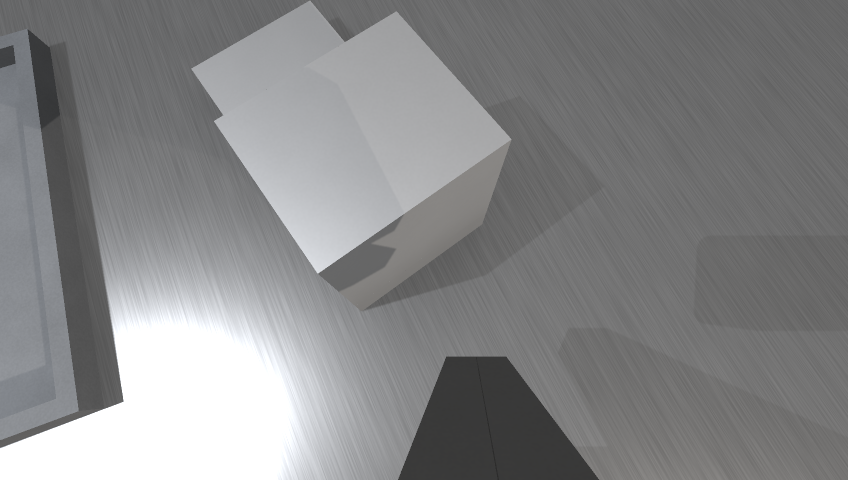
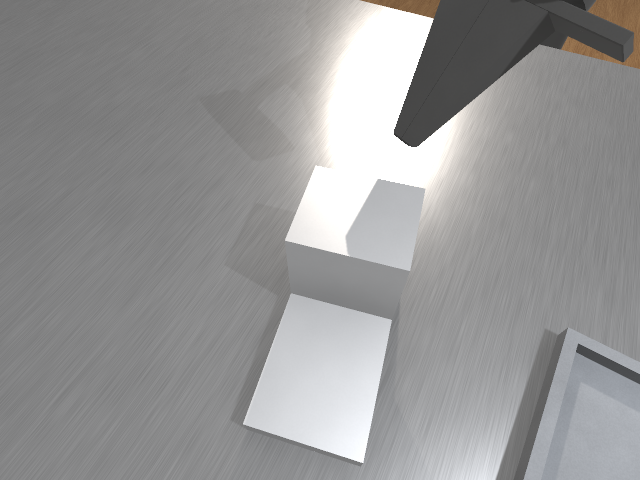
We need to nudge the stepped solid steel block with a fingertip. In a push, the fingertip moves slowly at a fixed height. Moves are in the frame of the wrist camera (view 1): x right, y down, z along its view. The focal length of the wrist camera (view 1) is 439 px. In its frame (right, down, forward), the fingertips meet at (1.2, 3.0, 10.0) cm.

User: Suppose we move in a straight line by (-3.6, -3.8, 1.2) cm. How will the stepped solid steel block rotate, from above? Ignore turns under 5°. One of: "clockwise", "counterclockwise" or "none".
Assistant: clockwise

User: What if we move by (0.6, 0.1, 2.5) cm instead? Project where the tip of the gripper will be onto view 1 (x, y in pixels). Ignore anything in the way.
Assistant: (485, 347)

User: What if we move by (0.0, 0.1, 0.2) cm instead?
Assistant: (473, 372)

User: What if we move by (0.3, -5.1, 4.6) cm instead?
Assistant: (468, 173)

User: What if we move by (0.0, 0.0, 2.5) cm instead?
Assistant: (464, 344)
